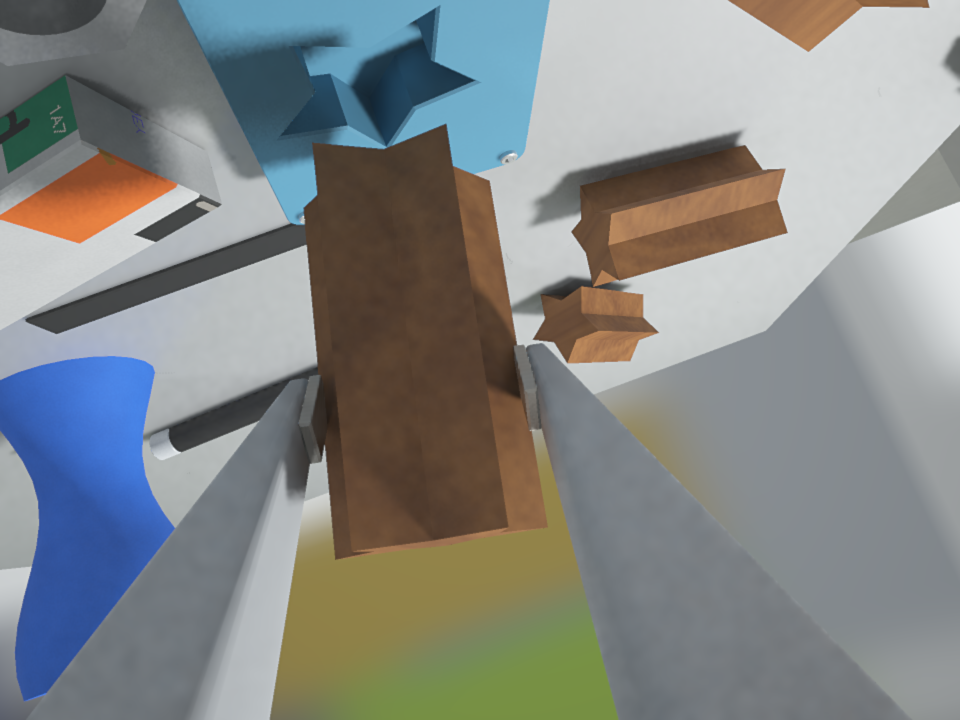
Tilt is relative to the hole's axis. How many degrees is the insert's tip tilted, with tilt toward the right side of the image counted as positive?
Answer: 11°

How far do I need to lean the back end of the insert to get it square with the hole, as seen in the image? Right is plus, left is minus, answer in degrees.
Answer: 11°

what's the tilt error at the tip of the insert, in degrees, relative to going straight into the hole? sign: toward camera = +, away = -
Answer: -2°

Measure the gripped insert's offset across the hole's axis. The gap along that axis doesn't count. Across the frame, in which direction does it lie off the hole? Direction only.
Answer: left

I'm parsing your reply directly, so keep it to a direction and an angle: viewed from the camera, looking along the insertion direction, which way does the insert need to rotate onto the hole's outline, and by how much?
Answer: clockwise 3°

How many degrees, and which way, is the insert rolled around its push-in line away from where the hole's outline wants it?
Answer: 3° counterclockwise.
